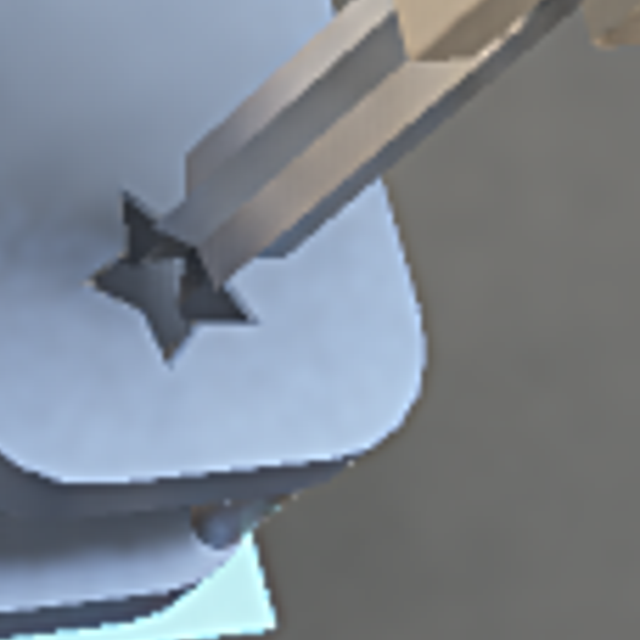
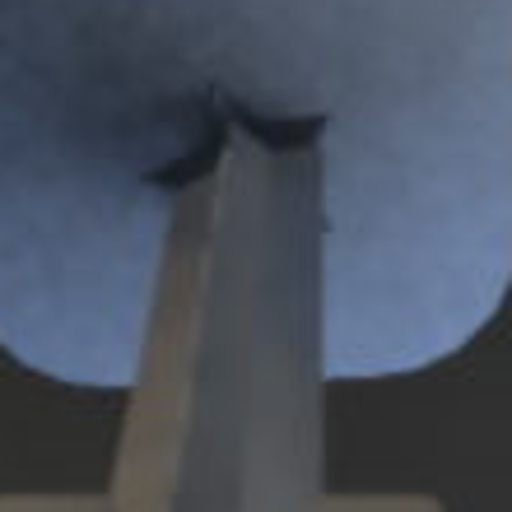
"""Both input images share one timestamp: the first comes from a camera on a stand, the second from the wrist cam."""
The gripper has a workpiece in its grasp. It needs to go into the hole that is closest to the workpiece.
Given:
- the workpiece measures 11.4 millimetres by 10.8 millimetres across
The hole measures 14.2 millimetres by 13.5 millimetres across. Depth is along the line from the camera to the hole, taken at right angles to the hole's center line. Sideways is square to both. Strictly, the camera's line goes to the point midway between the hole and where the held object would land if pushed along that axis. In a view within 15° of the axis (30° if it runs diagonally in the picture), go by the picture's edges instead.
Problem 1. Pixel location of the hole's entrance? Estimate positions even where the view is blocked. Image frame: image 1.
[173, 276]
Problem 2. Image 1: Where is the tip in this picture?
[221, 220]
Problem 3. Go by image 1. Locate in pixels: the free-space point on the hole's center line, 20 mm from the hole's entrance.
[288, 173]
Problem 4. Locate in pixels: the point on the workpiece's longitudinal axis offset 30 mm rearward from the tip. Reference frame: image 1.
[379, 80]
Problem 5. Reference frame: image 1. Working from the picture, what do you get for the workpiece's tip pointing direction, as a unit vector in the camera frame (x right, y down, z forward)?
[-0.52, 0.41, 0.75]
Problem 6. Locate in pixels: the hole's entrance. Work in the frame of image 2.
[247, 175]
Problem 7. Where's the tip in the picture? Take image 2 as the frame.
[257, 192]
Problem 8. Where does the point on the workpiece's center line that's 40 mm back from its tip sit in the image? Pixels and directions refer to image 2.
[230, 458]
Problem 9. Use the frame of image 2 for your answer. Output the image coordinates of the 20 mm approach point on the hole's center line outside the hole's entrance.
[257, 262]
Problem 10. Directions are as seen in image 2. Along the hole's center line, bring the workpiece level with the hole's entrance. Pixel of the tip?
[252, 160]
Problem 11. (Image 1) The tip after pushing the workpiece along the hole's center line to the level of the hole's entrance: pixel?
[174, 262]
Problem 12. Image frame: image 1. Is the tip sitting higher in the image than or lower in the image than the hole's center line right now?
higher
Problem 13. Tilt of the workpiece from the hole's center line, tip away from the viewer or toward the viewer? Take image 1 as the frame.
away
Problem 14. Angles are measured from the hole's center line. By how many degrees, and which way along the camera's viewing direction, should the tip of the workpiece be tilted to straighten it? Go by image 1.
5° toward the camera
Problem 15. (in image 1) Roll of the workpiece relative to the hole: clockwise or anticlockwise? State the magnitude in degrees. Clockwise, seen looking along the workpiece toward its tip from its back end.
clockwise, 1°
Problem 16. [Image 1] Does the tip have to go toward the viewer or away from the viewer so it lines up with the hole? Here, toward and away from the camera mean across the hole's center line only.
toward
